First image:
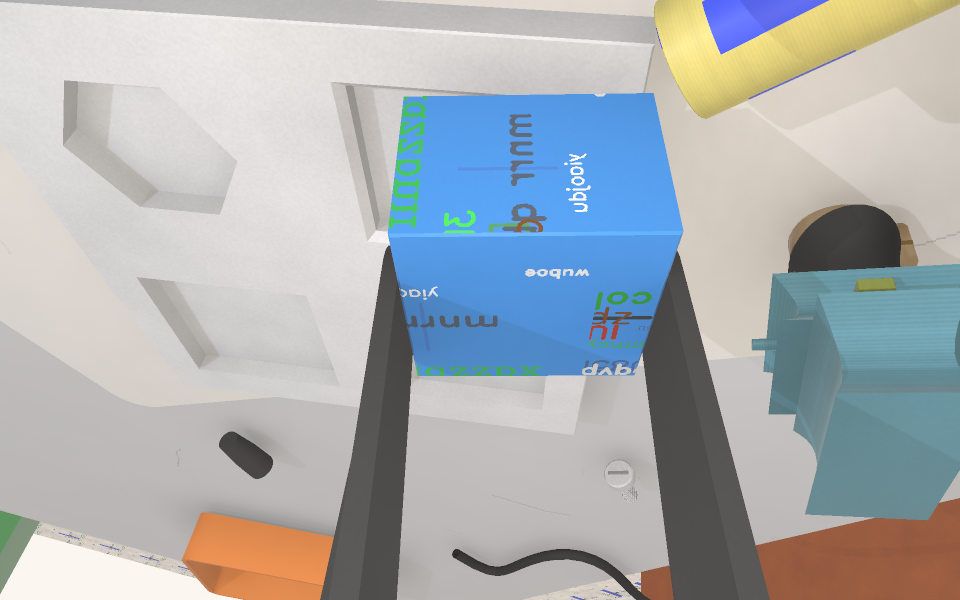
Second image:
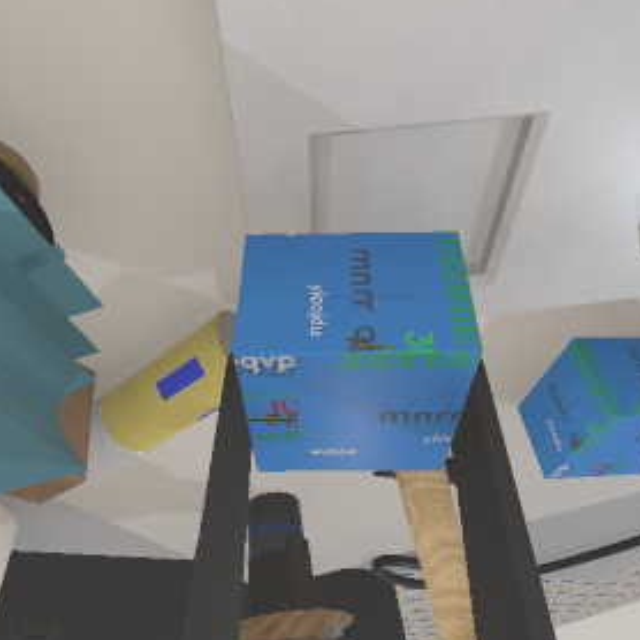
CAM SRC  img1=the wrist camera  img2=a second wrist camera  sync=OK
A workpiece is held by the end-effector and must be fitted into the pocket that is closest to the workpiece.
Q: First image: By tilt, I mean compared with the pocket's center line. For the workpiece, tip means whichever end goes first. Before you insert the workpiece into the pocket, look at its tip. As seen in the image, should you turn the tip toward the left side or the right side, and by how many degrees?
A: The right side, 8 degrees

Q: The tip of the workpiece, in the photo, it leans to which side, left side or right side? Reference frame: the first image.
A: left

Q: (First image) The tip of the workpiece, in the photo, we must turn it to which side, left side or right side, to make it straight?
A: right

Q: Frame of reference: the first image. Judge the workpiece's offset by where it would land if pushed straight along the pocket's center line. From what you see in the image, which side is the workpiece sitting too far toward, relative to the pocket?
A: The right

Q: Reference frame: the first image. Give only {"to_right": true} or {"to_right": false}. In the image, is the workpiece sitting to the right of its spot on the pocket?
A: {"to_right": true}

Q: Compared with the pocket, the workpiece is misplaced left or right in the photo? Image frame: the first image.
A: Right

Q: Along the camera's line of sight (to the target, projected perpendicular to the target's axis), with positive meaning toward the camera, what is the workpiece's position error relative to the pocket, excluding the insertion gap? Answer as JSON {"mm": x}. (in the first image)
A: {"mm": 14}

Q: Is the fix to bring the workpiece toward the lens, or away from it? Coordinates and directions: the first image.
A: Away from the lens, 14 mm.
